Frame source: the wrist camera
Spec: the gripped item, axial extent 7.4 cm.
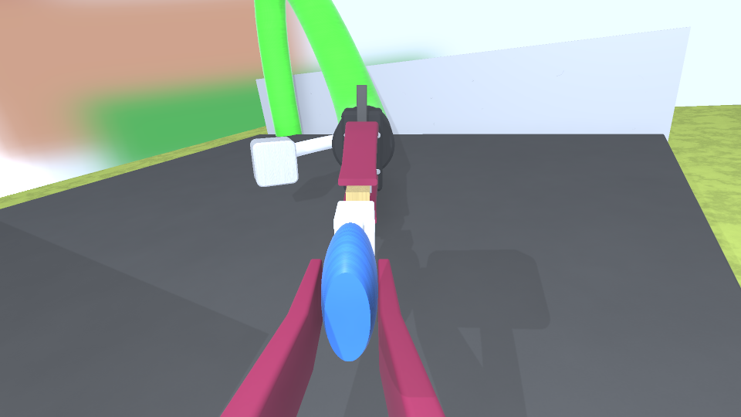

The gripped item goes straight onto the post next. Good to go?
Yes. It's lined up and straight, so guide it straight on.

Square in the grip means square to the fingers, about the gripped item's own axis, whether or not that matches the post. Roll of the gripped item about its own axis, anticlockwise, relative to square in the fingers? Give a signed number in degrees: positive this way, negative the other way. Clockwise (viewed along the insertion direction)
0
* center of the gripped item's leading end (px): (356, 223)
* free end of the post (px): (357, 208)
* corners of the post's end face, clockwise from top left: (345, 192), (369, 192), (369, 225), (346, 225)
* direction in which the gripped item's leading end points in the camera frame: [0.00, -0.38, 0.93]
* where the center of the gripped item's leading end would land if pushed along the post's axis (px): (357, 208)
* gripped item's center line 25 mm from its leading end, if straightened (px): (354, 247)
